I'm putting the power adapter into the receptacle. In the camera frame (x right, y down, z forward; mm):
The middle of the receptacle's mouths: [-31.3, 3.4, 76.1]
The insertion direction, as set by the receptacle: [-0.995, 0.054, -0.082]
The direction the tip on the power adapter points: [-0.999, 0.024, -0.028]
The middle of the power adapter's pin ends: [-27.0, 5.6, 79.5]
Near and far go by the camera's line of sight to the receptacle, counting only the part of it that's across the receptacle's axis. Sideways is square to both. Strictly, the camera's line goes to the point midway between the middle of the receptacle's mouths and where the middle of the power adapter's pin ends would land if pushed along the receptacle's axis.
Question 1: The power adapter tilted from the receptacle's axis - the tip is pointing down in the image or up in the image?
Up

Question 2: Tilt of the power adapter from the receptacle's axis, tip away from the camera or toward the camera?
Away

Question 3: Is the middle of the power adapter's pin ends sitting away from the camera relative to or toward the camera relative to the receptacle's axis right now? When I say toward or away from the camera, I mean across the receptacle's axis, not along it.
Away

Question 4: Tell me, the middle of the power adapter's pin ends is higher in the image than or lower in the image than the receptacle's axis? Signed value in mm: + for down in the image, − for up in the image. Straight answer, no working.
2.2
